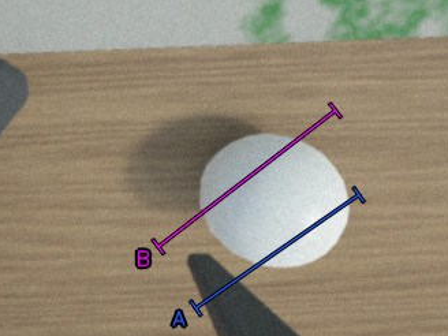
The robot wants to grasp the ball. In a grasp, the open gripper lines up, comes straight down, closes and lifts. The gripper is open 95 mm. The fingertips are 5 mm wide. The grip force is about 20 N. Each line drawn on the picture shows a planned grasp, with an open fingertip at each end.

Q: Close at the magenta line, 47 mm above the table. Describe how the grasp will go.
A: The fingers miss it, and close on air.
